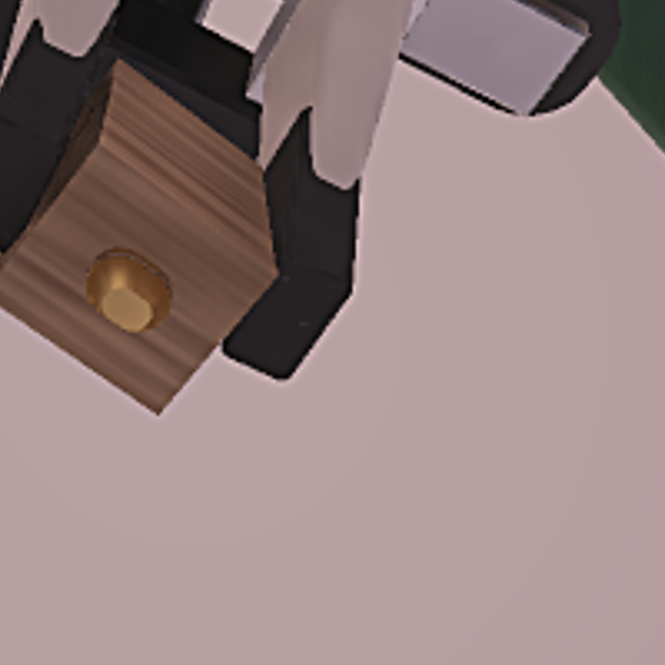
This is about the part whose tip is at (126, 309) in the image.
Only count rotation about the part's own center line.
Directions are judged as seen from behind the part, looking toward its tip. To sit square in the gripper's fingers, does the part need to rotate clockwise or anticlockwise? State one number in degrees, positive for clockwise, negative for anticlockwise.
11
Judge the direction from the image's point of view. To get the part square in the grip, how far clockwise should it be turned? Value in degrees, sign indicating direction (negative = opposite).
-11
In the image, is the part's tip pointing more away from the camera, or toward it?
toward
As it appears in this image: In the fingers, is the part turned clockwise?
yes
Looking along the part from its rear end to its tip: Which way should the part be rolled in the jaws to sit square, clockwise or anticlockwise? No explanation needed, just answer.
clockwise
